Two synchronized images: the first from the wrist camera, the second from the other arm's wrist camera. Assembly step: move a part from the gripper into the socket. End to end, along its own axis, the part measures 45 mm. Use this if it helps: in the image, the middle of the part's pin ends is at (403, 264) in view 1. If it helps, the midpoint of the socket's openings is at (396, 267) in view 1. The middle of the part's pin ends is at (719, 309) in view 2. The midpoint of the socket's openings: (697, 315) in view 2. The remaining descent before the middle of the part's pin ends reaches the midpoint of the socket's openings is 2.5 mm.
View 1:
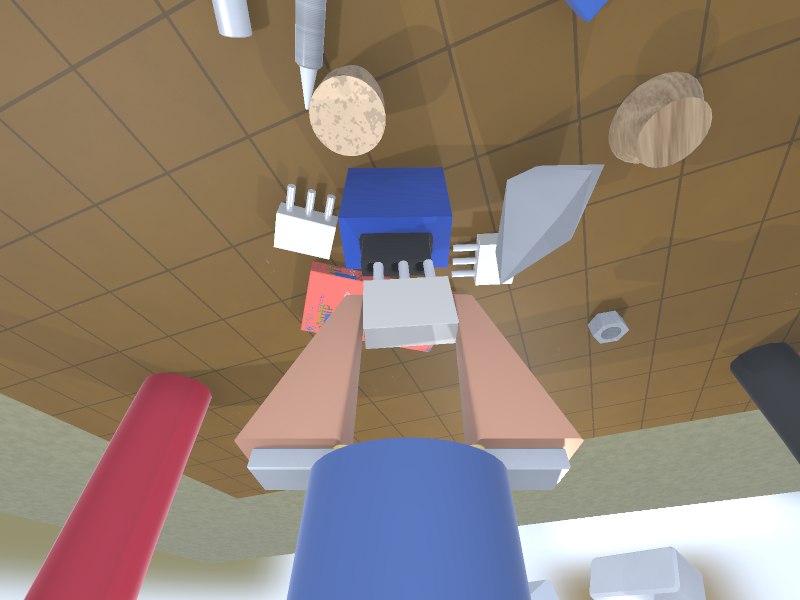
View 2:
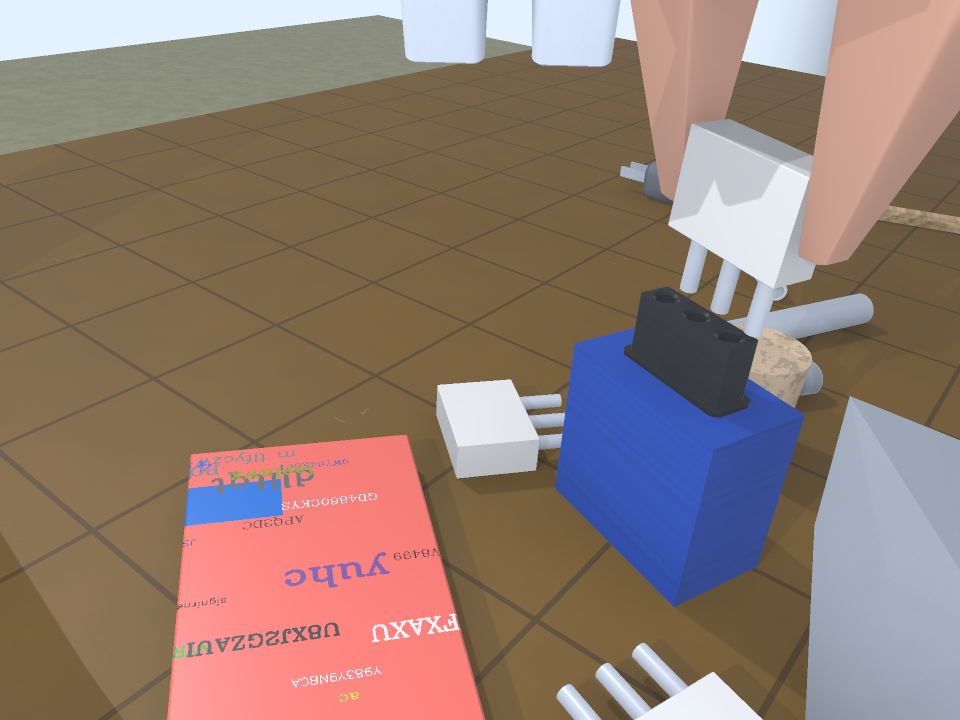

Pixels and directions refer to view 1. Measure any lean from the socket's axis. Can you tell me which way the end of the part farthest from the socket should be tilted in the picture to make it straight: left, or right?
Left
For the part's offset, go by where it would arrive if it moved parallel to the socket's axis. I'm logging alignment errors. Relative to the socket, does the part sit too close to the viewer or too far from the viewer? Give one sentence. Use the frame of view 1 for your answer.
It sits too close to the viewer.
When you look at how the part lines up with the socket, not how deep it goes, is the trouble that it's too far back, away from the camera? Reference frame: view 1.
No
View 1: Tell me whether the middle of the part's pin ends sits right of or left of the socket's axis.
right
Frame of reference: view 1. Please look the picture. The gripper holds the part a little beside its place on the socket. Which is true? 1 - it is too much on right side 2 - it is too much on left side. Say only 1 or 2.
1
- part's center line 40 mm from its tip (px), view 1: (410, 327)
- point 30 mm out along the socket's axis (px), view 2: (720, 208)
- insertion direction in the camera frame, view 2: [-0.06, 0.86, 0.51]
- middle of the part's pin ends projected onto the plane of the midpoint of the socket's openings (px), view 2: (717, 318)
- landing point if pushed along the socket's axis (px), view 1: (403, 261)
